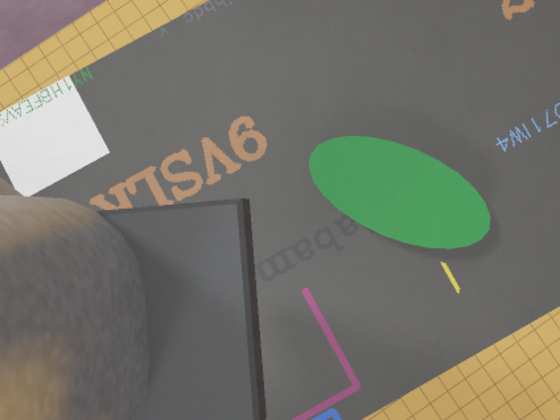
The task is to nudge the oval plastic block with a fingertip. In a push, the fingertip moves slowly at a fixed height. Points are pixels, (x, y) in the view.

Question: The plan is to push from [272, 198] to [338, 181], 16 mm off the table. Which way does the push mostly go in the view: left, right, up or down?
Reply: right

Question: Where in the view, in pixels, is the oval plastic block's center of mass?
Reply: [396, 192]

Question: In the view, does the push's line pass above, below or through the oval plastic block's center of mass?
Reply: Above it

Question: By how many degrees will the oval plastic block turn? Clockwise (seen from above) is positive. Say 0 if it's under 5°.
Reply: 10
